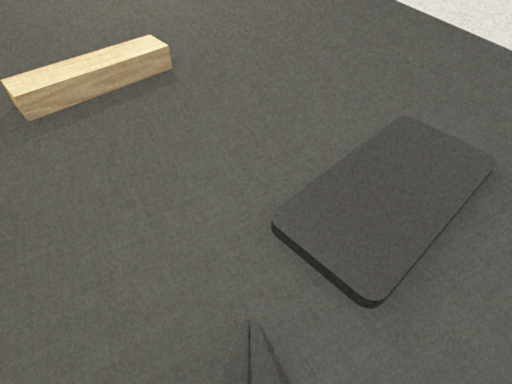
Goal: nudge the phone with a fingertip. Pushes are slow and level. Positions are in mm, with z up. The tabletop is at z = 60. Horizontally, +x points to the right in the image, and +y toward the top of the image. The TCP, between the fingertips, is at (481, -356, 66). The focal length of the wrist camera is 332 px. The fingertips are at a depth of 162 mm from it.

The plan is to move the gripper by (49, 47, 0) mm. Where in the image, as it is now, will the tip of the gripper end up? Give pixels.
(333, 243)

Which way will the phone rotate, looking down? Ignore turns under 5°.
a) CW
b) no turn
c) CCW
b

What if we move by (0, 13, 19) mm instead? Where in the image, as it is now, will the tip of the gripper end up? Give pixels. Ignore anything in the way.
(249, 279)
